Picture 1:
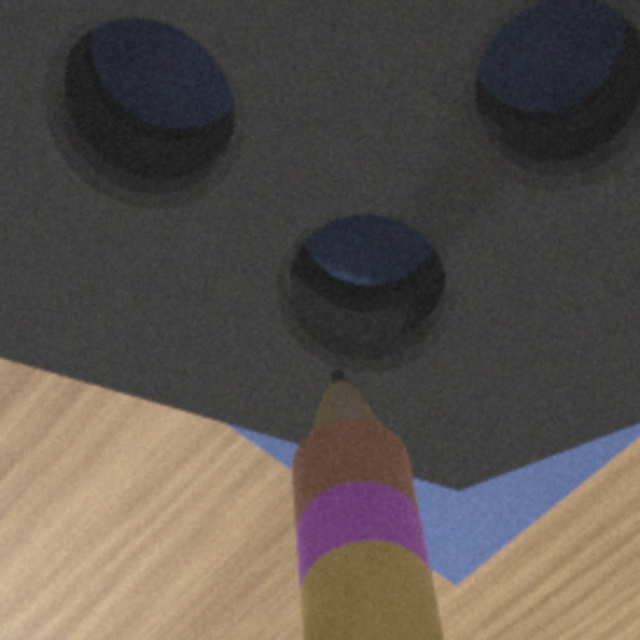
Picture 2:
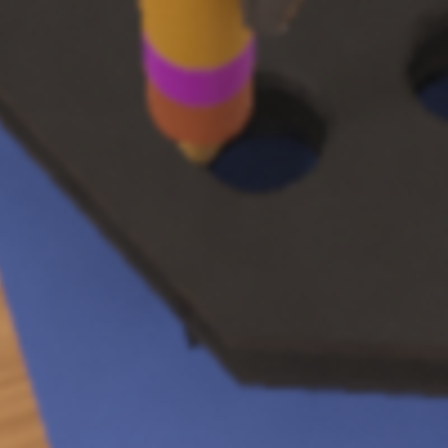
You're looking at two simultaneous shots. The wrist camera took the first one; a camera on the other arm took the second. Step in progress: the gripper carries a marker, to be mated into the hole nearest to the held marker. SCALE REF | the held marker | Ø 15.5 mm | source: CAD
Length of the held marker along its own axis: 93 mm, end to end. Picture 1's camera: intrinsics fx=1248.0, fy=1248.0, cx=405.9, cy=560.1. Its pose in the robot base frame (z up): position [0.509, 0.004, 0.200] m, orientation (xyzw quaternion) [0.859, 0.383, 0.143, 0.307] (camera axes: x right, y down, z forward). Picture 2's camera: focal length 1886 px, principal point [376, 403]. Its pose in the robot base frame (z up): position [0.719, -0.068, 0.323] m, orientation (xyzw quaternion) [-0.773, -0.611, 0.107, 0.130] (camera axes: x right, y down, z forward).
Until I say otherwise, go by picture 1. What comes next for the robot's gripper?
Swing the marker's rear end 5.7° left, pivoting on its leading end. Move the marker 4 mm right and 12 mm to the near side. Then push it straight in.
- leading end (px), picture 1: [338, 373]
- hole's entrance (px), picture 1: [367, 294]
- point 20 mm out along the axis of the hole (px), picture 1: [365, 367]
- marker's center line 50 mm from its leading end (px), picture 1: [367, 596]
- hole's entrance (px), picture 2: [259, 127]
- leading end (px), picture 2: [200, 163]
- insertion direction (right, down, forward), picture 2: [0.01, 0.33, 0.94]
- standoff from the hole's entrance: 2 mm
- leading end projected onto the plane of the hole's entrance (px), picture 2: [202, 170]
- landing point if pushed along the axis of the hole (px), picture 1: [338, 364]
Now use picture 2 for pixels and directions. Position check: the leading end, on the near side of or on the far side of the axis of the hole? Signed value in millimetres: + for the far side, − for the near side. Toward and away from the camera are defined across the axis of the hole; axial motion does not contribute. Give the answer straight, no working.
-6
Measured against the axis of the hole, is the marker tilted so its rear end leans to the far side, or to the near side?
near side
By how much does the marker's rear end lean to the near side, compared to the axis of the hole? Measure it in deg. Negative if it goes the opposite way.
3.4
